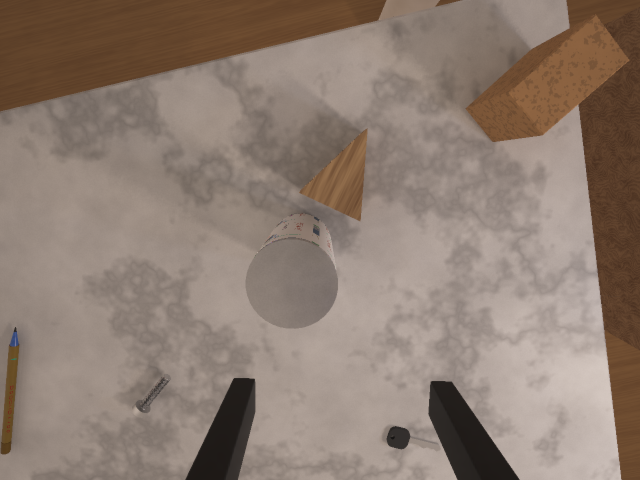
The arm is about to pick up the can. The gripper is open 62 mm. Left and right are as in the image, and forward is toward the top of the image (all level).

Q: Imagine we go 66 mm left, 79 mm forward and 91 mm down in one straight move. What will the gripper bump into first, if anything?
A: Nothing
